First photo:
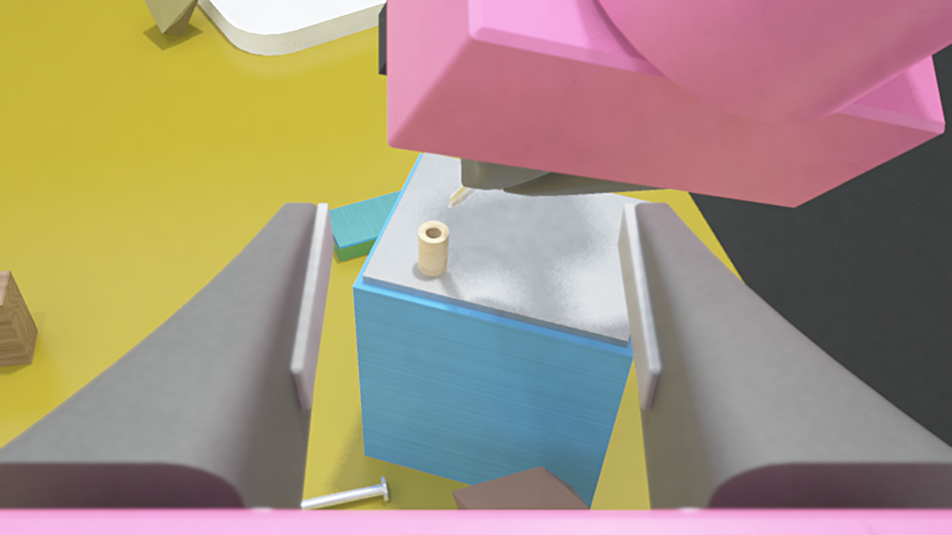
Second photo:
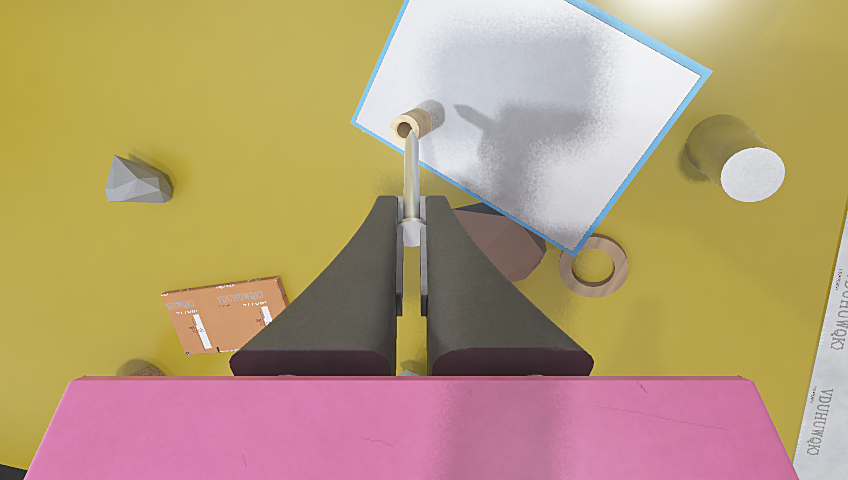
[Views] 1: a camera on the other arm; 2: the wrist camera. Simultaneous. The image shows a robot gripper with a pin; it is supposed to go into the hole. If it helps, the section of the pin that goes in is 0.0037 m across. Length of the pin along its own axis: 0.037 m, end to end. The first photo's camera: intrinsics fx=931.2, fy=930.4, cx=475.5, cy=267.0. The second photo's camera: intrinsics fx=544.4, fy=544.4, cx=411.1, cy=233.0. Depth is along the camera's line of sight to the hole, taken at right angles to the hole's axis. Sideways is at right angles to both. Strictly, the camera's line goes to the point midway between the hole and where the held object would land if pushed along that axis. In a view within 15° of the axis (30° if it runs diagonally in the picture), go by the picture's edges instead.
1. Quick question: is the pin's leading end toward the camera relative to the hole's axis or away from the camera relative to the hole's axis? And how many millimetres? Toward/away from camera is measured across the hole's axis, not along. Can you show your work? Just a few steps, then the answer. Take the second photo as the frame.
The second photo: tip at (411, 130), hole at (404, 130)
The first photo: tip at (449, 206), hole at (433, 231)
Let g be the gap along the axis, d the offset away from the second photo's camera, and s the offset downward in the second photo
s ≈ 0.9 mm
In the second photo it looks -1.7 mm out along the axis: 0.35 g + 0.94 d - 0.01 s = -1.7
In the first photo it looks 6.9 mm out along the axis: 0.71 g - 0.46 d - 0.53 s = 6.9
Solving: g = 7.4 mm, d = -4.6 mm
=> toward, 4.6 mm
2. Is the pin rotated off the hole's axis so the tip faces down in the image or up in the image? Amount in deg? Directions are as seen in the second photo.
up, 31°
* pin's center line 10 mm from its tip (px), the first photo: (462, 193)
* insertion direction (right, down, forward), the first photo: [-0.05, 0.68, 0.73]
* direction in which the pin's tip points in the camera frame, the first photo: [-0.39, 0.29, 0.87]
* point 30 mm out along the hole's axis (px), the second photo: (363, 152)
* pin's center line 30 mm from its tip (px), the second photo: (411, 211)
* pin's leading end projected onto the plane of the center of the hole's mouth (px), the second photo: (419, 125)
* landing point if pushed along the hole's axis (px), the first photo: (448, 226)
